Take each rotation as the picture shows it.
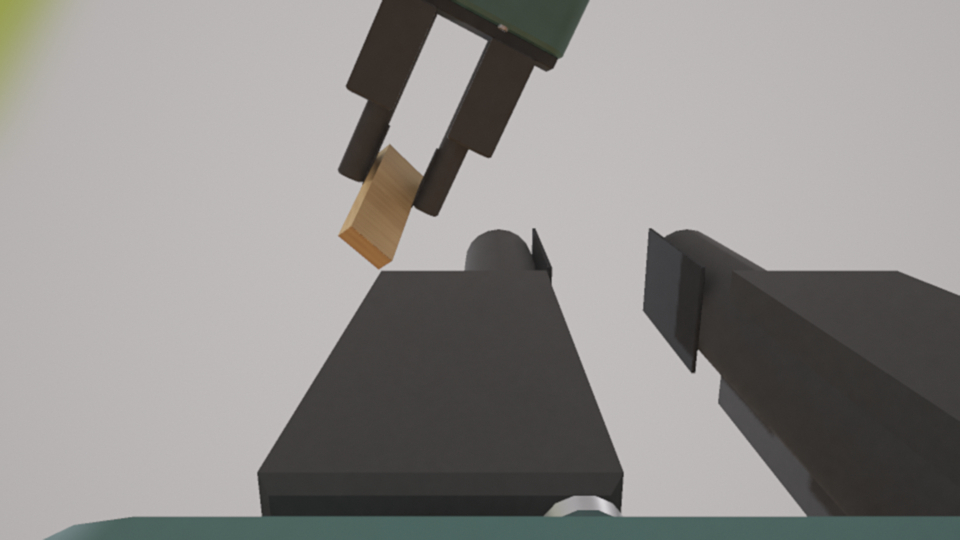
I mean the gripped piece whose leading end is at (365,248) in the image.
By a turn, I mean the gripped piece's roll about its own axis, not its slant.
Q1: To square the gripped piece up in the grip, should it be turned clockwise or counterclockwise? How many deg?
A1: counterclockwise, 23 degrees
